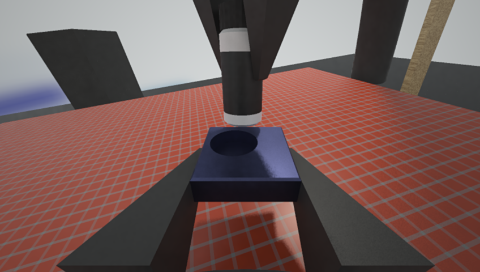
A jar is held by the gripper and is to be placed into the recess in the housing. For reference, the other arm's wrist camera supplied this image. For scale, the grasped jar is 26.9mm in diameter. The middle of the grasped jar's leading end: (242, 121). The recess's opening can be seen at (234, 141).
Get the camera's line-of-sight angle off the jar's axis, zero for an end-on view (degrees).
71°
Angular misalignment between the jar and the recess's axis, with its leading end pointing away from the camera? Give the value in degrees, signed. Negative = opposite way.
-7
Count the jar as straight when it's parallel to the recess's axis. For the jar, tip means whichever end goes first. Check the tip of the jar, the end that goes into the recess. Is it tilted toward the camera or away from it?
Toward the camera
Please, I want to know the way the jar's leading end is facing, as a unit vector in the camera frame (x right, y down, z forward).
[0.01, 0.92, 0.40]
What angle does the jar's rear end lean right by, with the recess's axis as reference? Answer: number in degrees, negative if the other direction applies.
0
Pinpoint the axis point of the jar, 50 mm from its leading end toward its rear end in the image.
(241, 43)
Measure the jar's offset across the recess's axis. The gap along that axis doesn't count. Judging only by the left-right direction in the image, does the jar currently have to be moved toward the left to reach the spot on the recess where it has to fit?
Yes
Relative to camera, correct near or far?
Near
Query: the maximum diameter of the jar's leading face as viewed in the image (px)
32 px
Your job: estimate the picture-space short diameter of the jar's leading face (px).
10 px
